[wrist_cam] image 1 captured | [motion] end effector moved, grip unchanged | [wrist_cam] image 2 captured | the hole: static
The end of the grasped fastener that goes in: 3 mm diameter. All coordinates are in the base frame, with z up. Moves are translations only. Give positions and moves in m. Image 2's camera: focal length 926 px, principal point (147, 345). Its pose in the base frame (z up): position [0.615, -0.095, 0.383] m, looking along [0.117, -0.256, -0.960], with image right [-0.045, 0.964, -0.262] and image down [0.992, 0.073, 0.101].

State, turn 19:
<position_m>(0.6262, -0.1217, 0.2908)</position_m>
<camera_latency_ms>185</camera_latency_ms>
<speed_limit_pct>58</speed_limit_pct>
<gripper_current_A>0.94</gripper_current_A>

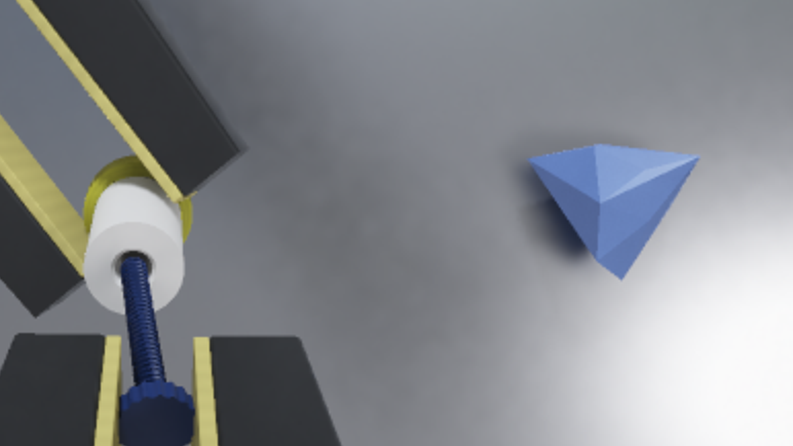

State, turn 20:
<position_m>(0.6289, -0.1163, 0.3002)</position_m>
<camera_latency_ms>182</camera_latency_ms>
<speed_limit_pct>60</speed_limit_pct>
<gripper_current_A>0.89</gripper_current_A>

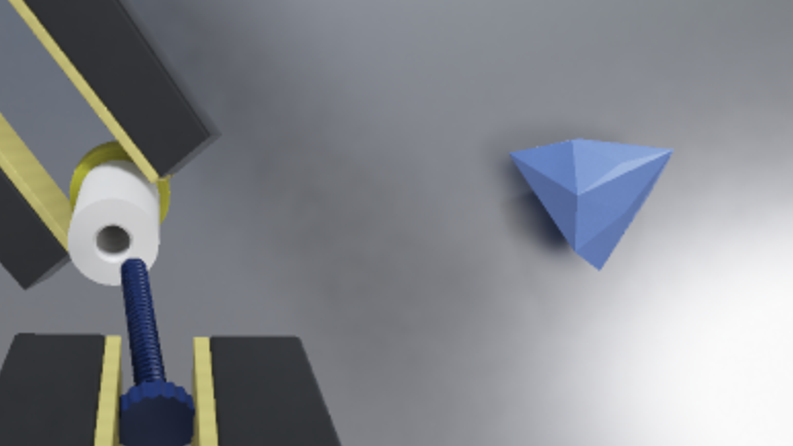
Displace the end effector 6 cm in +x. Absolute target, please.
(0.6889, -0.1163, 0.3002)
